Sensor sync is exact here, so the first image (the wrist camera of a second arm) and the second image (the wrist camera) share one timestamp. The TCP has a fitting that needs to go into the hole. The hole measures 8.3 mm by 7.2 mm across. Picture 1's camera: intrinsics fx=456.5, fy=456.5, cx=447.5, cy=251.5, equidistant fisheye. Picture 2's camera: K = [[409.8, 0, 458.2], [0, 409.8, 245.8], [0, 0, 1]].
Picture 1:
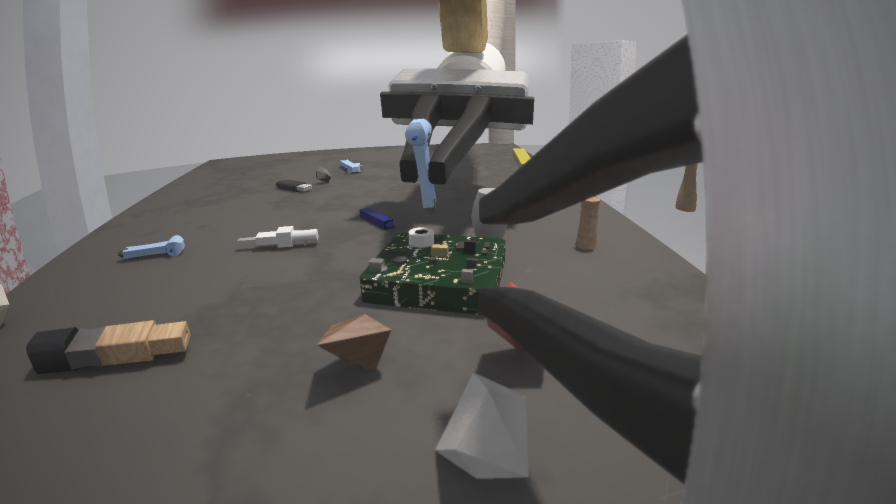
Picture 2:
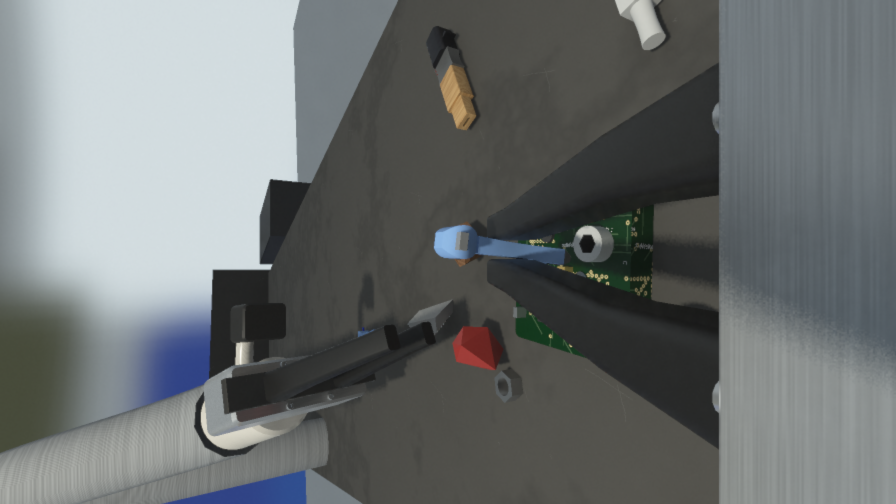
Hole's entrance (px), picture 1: [421, 231]
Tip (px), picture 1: [431, 213]
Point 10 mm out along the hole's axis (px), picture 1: [420, 216]
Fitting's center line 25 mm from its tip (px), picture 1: [425, 175]
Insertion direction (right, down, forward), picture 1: [0.01, 0.92, 0.38]
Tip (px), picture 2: [568, 258]
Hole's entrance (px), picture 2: [587, 243]
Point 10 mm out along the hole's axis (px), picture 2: [570, 243]
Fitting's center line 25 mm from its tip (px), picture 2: [517, 251]
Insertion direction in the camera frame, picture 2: [0.86, 0.03, 0.51]
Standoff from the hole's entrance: 12 mm
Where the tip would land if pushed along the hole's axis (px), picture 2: [588, 258]
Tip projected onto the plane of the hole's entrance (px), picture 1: [431, 231]
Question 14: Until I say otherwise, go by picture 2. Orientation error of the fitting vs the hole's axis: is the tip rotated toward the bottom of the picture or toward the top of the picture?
Down
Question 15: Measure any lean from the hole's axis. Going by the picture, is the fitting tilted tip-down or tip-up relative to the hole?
tip-down
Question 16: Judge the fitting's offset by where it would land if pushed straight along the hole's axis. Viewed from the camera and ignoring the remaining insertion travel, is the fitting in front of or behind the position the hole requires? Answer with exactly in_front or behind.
in_front
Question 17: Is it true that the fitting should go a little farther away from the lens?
Yes
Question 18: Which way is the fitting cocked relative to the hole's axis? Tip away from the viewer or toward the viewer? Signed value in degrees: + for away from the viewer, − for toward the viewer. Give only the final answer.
-7
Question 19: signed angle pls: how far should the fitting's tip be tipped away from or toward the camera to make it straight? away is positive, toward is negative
+7°
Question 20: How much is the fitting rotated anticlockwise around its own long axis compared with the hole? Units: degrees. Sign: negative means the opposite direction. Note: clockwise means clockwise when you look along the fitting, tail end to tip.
1
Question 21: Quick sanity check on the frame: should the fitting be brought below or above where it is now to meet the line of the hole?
Above
